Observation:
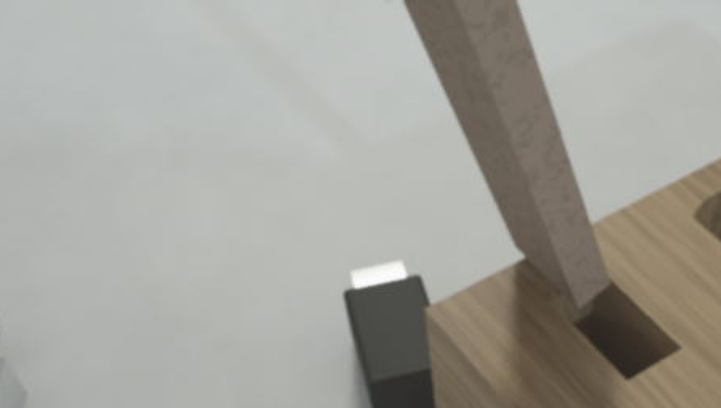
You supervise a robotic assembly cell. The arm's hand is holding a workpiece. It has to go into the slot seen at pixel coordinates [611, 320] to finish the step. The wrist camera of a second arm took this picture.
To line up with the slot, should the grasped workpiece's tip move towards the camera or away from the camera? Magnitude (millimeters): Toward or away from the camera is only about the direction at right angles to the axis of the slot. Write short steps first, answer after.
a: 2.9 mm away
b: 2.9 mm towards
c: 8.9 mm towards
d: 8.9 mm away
Tip at (562, 265), slot at (611, 320)
Gap along the axis ≈ 1.0 mm
Pushed straight in, it lands at (562, 270)
Its miss has a component of 45.5 px away from the camera
Scale that way ≈ 5.12 px/mm
Offset = 45.5 / 5.12 = 8.9 mm
=> c

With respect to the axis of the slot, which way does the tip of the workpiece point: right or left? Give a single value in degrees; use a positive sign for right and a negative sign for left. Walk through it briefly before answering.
Tip at (562, 265)
30 mm back along its center line: (508, 130)
If it were straight, that would be at (571, 96)
The difference has a component of 58.5 px left
At about 8.17 px/mm, that's 58.5 / 8.17 = 7.2 mm
Its top leans asin(7.2 / 30) = 14° that way, so its tip points right
=> +14

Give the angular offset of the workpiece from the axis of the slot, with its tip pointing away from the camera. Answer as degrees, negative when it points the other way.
+11

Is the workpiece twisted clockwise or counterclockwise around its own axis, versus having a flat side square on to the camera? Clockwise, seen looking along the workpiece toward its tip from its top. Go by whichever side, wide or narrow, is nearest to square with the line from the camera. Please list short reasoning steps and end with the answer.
Across its tip, its midline runs from (546, 278) to (578, 253)
Square to the camera, that would run from (543, 273) to (581, 258)
So it's rolled about 20° counterclockwise
=> Counterclockwise

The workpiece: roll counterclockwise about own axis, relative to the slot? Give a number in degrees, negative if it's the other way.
0
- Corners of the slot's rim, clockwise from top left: (542, 293), (596, 264), (682, 348), (627, 381)
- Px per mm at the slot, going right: 7.0
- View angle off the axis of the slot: 41 degrees
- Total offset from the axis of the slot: 11.7 mm
